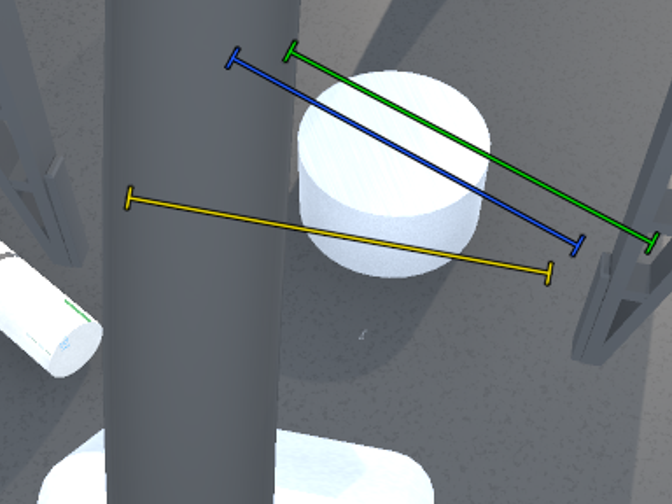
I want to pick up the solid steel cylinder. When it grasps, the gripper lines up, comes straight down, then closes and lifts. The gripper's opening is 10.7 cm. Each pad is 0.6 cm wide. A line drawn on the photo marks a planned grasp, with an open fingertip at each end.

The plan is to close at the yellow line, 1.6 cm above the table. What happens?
A finger catches its edge, and pushes it aside.
